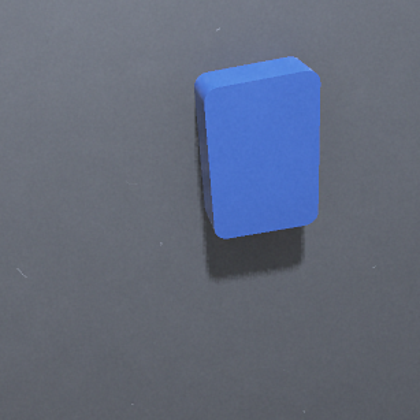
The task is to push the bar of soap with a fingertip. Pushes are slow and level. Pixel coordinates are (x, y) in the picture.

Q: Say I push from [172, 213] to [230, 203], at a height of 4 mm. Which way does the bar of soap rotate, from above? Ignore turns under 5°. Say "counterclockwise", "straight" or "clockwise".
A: counterclockwise

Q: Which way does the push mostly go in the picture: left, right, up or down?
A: right
